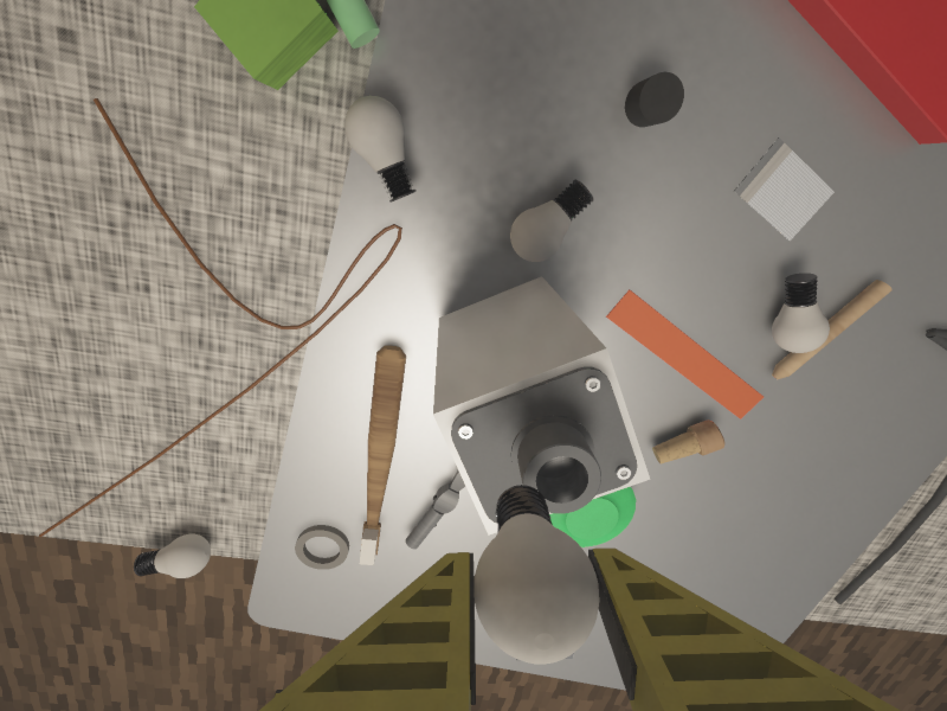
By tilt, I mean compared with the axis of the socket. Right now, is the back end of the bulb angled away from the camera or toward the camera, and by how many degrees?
Toward the camera, 2 degrees
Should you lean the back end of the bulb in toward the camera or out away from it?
away
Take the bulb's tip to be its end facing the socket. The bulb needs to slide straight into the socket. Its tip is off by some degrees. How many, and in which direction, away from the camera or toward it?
2 degrees, away from the camera.
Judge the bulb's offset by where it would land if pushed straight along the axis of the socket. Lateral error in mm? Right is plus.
-13.1 mm
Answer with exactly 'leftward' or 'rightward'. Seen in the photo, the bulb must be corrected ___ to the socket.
rightward
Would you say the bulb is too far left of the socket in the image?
Yes
